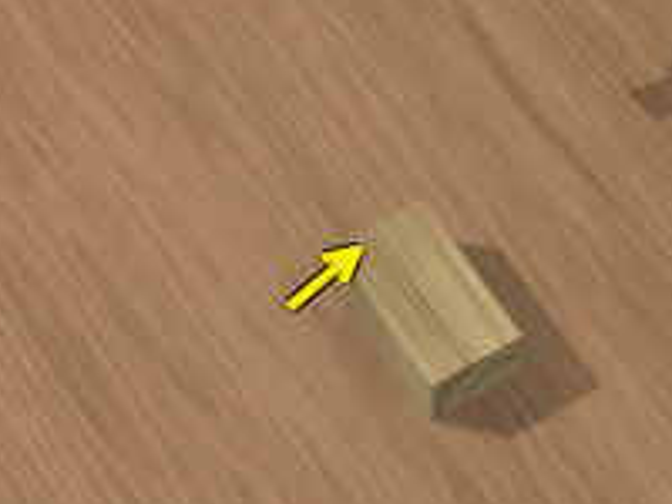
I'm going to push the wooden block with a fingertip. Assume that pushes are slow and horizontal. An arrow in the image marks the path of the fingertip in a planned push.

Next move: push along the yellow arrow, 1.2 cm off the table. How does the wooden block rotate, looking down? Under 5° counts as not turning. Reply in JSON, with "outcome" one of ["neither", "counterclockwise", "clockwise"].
{"outcome": "clockwise"}

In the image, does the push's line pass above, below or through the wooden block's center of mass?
Above it

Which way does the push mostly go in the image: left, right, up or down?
right

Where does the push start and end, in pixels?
From [291, 304] to [356, 251]
